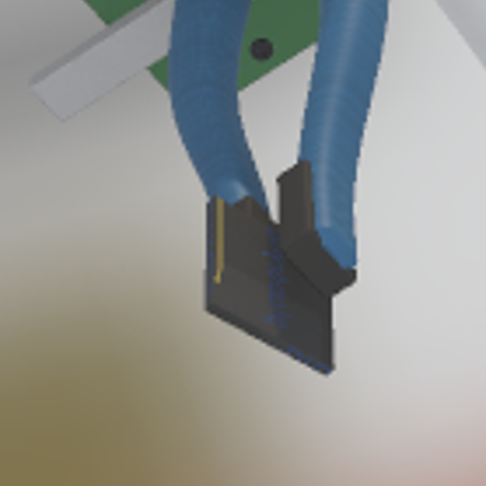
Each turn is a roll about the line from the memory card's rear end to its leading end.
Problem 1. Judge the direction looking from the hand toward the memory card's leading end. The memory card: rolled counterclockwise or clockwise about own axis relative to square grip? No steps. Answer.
Clockwise
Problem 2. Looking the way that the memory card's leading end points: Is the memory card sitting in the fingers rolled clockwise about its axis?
Yes
